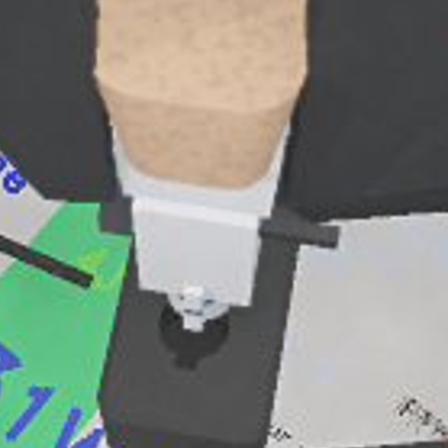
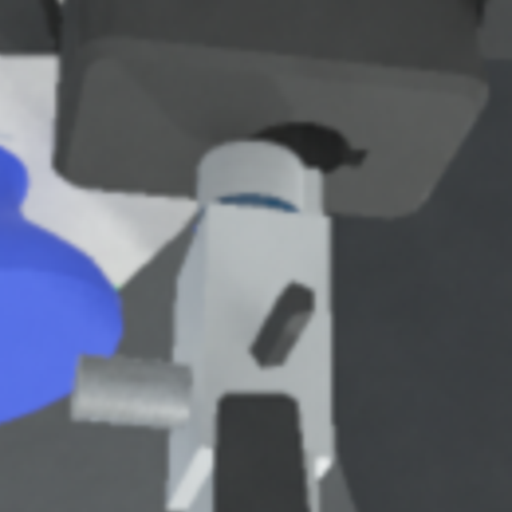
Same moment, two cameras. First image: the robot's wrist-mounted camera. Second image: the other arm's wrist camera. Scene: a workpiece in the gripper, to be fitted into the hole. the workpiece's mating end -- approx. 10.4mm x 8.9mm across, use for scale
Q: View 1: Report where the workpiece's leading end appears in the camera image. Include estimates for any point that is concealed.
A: (201, 290)
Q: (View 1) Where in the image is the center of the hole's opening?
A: (193, 325)
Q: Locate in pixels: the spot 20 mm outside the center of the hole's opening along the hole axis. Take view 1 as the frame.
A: (193, 261)
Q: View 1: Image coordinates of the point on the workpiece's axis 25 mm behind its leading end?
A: (201, 194)
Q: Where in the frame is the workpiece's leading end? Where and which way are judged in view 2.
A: (250, 168)
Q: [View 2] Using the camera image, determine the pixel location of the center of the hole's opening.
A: (296, 152)
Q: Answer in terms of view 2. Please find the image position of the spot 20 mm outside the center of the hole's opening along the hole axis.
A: (306, 364)
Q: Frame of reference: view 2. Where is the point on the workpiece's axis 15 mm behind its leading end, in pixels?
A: (248, 327)
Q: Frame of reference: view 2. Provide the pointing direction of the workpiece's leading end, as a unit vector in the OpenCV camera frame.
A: [0.02, -0.85, 0.53]
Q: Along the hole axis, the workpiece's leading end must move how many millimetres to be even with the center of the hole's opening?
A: 2.3 mm
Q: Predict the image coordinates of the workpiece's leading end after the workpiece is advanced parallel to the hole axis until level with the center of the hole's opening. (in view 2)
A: (250, 146)
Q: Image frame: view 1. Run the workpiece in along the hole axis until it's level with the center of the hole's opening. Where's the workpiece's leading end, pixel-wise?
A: (201, 297)
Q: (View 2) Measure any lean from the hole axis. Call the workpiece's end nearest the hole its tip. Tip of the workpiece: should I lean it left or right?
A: Left.
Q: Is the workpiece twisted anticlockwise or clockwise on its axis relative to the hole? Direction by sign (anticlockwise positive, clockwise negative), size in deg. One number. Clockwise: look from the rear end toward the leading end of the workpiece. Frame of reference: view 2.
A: -0.4
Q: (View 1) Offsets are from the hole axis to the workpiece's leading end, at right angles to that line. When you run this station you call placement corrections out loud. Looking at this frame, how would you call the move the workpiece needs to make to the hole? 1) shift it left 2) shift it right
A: 1
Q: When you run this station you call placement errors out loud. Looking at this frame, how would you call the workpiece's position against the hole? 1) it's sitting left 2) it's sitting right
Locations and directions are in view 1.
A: 2
